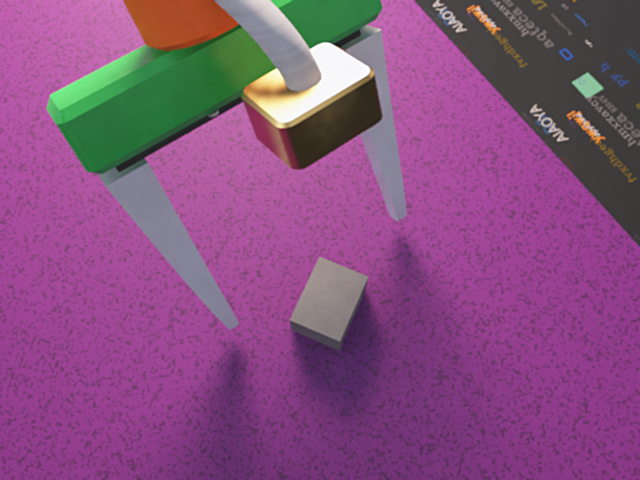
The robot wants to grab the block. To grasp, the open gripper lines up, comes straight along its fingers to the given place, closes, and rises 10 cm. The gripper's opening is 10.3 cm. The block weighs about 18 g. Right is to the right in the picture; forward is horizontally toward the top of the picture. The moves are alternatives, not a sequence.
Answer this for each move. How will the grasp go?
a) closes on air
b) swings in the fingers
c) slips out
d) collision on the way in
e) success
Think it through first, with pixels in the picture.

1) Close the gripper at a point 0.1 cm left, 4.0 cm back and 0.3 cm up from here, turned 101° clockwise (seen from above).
Open fingertips: [277, 253] and [357, 432]
Their height above the table: 1.3 cm
Way in: clear.
The fingers overlap it by 1.0 cm from their tips.
They meet a corner or a slope.
That's too steep for friction to hold.
Answer: c

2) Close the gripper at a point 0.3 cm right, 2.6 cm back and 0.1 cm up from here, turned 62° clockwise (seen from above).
Open fingertips: [239, 271] and [413, 359]
Their height above the table: 1.1 cm
Way in: clear.
The fingers overlap it by 1.3 cm from their tips.
Width at the pads: 2.8 cm
Once gripped, the pads press on it head-on.
Weight: about 18 g
Center of mass: [329, 303]
The pads can hold that.
Answer: e

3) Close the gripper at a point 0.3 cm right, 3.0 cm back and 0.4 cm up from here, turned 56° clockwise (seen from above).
Open fingertips: [232, 286] and [417, 355]
Their height above the table: 1.4 cm
Way in: clear.
The fingers overlap it by 0.9 cm from their tips.
Width at the pads: 2.7 cm
Once gripped, the pads press on it head-on.
Weight: about 18 g
Center of mass: [329, 303]
The pads can hold that.
Answer: e
